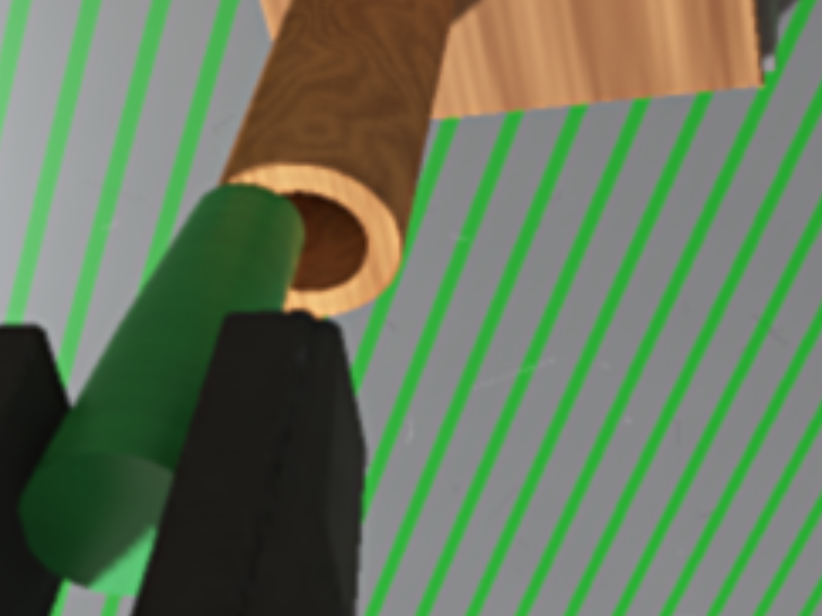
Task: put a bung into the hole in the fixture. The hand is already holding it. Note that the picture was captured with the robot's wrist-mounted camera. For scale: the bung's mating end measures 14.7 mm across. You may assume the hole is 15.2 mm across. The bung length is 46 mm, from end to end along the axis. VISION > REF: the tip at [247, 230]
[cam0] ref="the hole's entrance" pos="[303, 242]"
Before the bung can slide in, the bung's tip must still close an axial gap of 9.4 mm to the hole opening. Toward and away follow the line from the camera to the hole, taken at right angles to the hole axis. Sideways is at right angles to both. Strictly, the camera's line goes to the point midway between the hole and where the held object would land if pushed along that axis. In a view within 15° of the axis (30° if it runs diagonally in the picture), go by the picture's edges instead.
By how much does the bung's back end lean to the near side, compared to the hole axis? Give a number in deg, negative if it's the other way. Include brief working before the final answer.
If it were straight, the bung would be seen about 39° from end-on
It's seen about 35° from end-on
Its back end leans 39 - 35 = 4° to the near side, so its tip points to the far side
Answer: 4

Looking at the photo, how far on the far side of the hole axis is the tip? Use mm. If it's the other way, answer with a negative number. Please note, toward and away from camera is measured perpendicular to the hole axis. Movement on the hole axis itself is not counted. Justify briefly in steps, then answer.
Tip at [247, 230], hole at [303, 242]
Gap along the axis ≈ 9.4 mm
Pushed straight in, it lands at [265, 179]
Its miss has a component of 50.4 px to the near side
Scale that way ≈ 6.87 px/mm
Offset = 50.4 / 6.87 = 7.3 mm
Answer: -7.3

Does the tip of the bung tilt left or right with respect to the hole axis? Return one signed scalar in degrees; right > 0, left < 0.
3
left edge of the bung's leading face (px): [192, 213]
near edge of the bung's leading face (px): [261, 184]
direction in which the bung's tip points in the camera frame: [-0.03, -0.43, 0.90]
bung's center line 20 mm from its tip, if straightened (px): [204, 354]
